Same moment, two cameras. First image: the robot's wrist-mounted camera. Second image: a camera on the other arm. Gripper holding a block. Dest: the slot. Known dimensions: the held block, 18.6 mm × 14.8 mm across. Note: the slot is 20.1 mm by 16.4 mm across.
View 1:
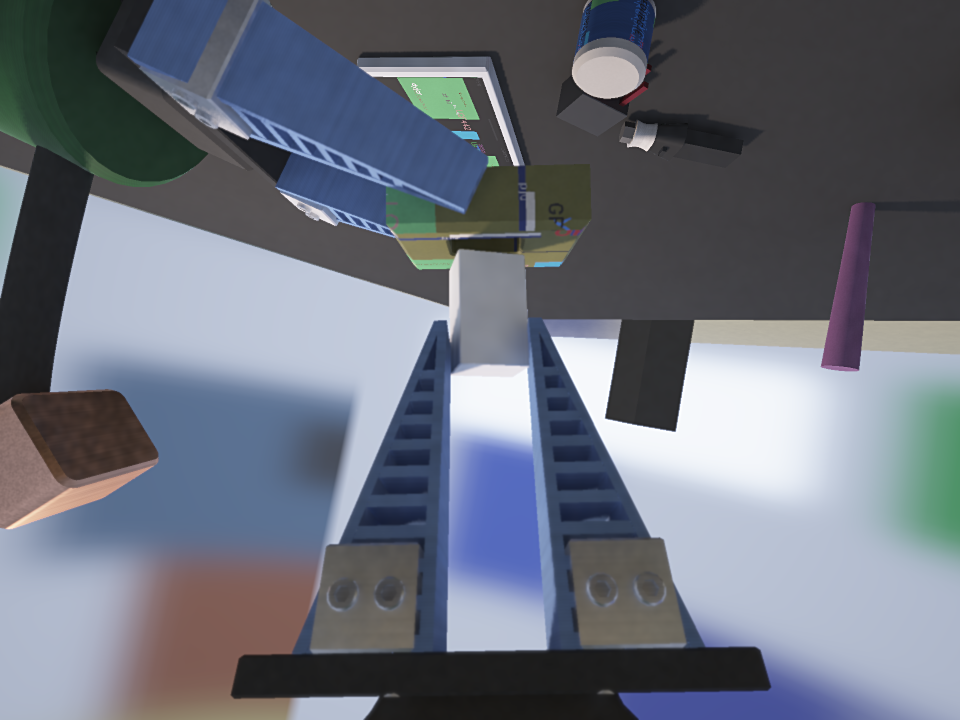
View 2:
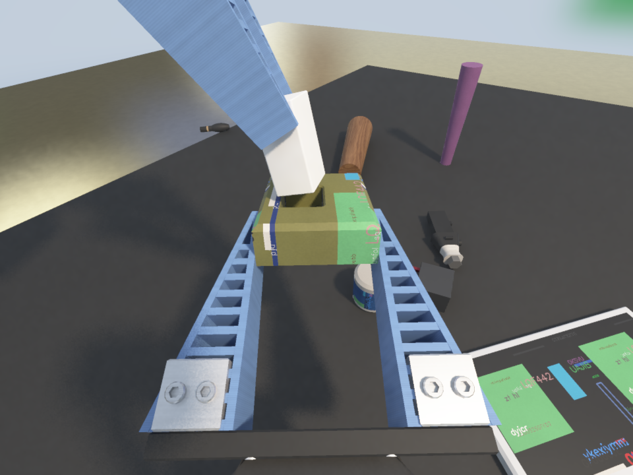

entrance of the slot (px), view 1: [485, 247]
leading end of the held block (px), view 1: [485, 263]
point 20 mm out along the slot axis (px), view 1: [486, 317]
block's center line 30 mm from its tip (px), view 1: [488, 365]
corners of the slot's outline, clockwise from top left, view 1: [447, 239], [523, 238], [519, 254], [452, 255]
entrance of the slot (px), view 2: [302, 195]
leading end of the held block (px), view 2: [302, 184]
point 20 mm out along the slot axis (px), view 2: [300, 144]
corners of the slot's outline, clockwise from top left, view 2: [284, 186], [322, 185], [323, 206], [279, 206]
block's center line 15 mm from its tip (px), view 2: [292, 147]
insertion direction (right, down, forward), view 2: [0.02, 0.85, 0.52]
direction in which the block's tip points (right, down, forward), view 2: [0.22, 0.84, 0.50]
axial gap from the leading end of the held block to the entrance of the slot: 4 mm
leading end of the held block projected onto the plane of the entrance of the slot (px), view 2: [302, 195]
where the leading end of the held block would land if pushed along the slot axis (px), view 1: [485, 247]

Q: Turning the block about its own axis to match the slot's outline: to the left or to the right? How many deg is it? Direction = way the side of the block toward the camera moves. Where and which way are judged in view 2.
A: right, 15°

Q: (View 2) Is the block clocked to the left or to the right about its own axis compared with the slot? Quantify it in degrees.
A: left, 15°

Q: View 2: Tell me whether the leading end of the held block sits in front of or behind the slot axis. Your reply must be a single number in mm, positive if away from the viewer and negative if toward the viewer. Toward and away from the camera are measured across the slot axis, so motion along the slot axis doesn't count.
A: 0

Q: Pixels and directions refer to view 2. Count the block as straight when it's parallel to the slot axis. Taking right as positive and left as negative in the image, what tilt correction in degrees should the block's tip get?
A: -12°

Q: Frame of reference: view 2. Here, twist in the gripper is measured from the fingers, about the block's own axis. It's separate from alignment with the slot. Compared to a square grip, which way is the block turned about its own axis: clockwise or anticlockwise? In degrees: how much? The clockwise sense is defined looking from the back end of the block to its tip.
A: clockwise, 15°
